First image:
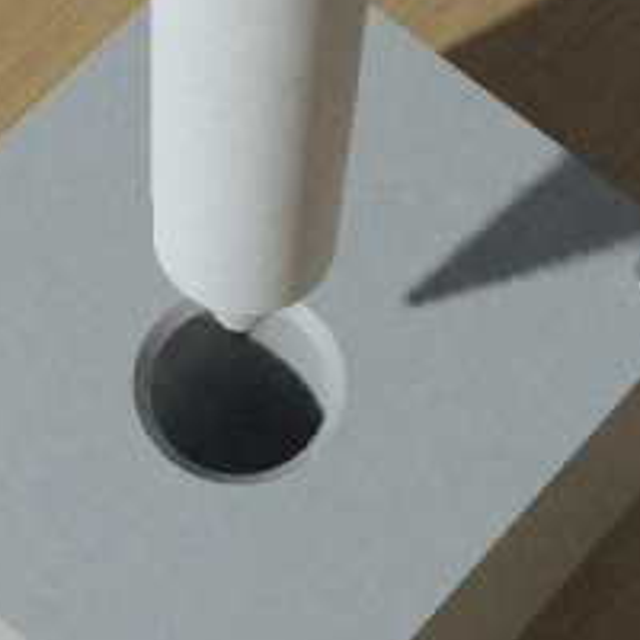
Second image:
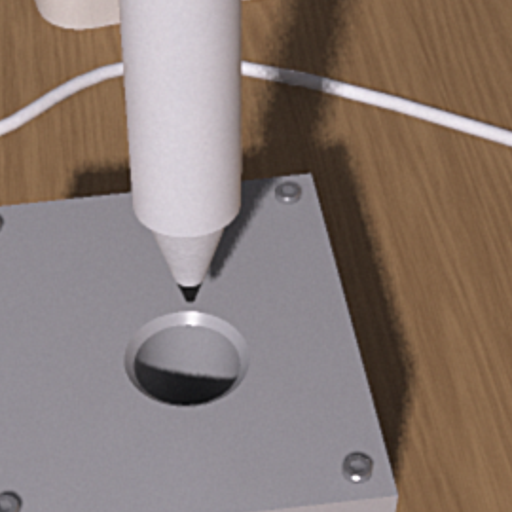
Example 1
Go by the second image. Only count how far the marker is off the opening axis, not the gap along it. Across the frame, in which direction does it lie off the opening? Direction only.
right
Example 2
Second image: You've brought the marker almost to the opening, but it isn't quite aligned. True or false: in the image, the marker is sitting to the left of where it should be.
False
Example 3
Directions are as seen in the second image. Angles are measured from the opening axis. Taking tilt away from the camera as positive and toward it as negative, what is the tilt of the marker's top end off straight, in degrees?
+3.7°
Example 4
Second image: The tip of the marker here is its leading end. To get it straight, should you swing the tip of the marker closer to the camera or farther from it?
farther
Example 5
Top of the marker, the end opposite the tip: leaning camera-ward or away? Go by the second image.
Away
